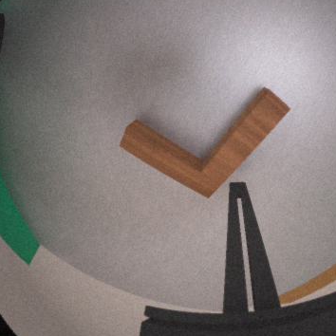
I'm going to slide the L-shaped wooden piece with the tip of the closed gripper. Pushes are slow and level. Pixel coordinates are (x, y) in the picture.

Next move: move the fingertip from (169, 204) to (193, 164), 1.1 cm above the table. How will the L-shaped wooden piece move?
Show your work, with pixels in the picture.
In the picture, it goes mostly up.
The center of mass is at (203, 149).
The push's line passes through the center of mass.
Pushing up, through the center of mass, slides it with almost no turn.
Answer: It slides along with almost no turn.
